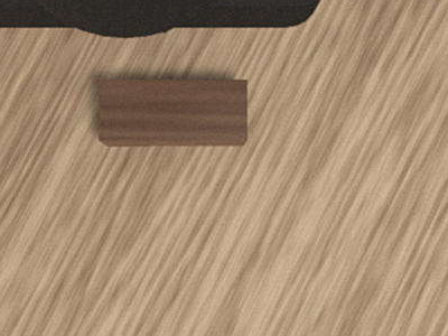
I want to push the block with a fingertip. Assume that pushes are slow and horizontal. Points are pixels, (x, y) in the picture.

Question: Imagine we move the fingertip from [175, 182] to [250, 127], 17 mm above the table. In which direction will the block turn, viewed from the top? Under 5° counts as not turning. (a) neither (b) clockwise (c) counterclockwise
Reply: c
